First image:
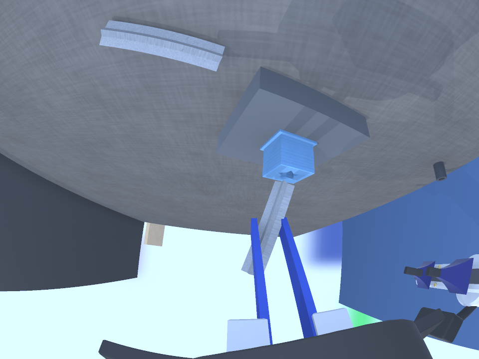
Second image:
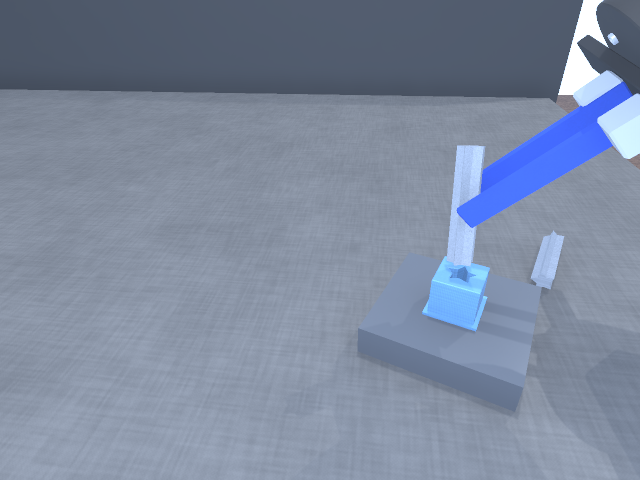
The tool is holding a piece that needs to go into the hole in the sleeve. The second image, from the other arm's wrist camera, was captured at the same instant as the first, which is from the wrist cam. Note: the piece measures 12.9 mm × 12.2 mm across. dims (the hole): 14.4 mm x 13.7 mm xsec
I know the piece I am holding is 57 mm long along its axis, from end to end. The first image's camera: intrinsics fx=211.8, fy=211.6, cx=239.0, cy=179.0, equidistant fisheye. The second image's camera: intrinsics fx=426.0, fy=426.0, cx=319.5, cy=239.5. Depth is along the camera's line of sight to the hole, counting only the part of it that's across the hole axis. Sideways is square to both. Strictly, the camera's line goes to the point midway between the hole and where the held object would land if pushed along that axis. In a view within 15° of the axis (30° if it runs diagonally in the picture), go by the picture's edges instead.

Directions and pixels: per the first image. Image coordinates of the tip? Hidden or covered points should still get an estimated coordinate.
(285, 184)
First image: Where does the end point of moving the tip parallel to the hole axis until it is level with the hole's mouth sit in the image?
(285, 176)
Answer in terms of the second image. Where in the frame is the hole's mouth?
(461, 273)
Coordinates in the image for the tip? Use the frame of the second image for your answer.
(460, 262)
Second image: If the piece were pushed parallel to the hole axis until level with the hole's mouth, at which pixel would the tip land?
(458, 271)
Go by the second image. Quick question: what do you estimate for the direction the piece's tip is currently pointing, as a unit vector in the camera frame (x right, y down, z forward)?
[-0.01, 0.96, 0.26]
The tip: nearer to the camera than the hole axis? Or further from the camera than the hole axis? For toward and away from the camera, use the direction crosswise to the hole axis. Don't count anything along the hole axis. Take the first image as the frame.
further
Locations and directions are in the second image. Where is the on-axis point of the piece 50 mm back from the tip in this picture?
(470, 161)
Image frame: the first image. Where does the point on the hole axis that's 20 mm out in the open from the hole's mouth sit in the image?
(287, 206)
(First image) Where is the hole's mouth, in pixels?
(287, 175)
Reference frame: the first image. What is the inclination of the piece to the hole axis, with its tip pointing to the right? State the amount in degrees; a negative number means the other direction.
16
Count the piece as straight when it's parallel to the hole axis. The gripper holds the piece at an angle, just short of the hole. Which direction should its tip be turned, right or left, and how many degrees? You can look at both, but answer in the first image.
Left, 16 degrees
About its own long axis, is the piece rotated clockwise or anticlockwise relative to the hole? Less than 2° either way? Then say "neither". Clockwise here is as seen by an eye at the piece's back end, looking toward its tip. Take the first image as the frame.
anticlockwise
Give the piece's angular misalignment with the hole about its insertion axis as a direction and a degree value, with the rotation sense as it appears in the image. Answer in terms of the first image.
anticlockwise 21 deg
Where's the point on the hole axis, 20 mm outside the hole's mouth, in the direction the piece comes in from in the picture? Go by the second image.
(468, 239)
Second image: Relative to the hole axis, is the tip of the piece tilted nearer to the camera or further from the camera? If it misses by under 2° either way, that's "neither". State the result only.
nearer
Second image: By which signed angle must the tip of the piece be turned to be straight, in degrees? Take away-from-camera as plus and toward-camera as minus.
+16°
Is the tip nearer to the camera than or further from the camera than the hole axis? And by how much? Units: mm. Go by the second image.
further, 1 mm
